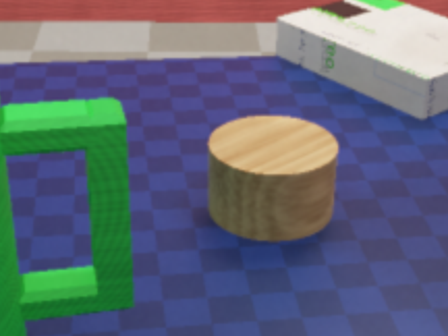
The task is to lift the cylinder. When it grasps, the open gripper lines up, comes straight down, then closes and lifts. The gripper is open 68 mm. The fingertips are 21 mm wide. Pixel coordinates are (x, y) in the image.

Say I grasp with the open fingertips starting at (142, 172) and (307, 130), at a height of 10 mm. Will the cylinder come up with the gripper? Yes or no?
No
